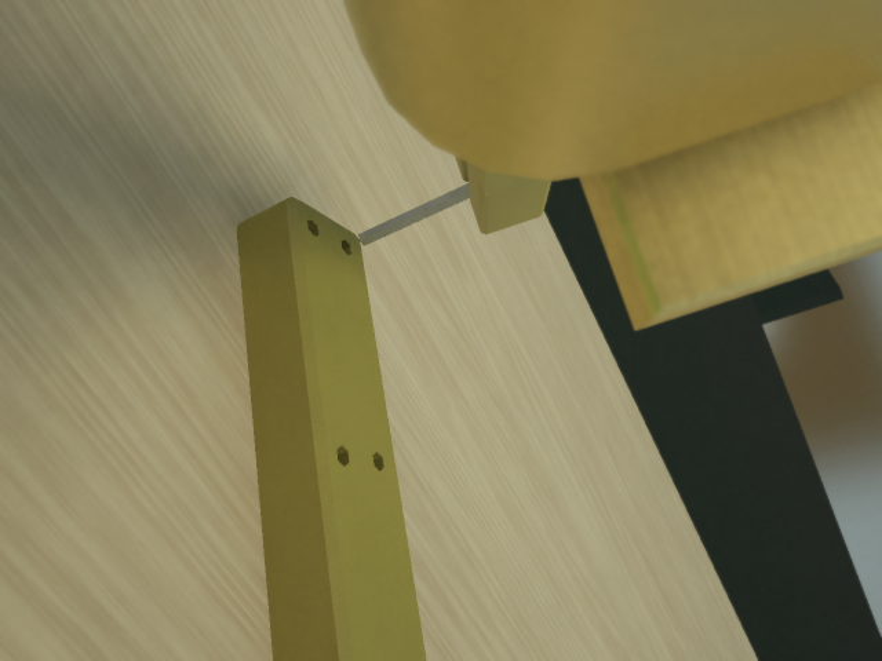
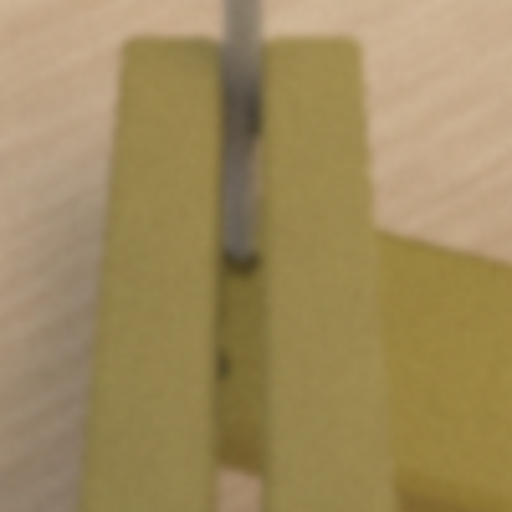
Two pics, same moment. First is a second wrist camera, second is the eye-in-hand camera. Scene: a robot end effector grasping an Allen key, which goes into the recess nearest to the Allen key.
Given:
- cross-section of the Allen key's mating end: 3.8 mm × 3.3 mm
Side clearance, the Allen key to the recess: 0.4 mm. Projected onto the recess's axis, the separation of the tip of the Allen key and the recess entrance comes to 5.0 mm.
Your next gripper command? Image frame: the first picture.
It's lined up and straight, so slide it straight in.
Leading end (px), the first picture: [362, 239]
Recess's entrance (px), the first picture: [346, 247]
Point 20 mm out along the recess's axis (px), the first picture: [411, 216]
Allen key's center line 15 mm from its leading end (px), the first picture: [411, 217]
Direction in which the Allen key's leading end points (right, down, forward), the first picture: [-0.86, 0.32, 0.40]
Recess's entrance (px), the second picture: [241, 259]
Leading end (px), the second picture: [241, 245]
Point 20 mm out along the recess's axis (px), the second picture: [240, 198]
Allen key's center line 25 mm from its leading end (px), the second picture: [241, 164]
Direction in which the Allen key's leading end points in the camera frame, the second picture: [0.01, 0.49, 0.87]
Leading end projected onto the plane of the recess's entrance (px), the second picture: [241, 259]
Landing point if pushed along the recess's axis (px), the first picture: [346, 247]
